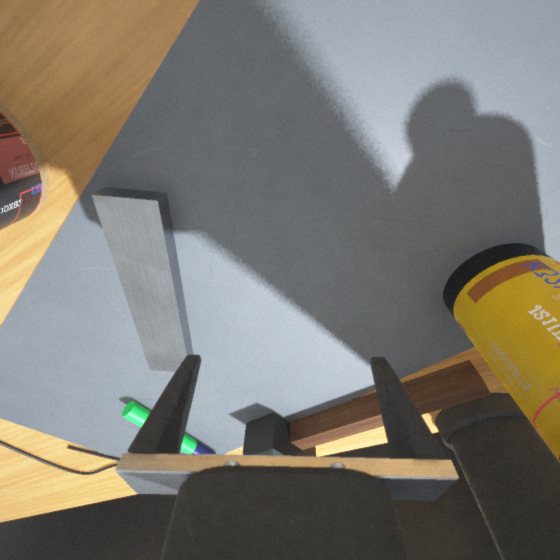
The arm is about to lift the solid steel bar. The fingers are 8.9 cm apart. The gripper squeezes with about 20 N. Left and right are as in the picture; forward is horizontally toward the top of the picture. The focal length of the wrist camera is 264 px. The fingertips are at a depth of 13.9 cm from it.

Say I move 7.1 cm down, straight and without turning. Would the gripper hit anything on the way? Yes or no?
Yes
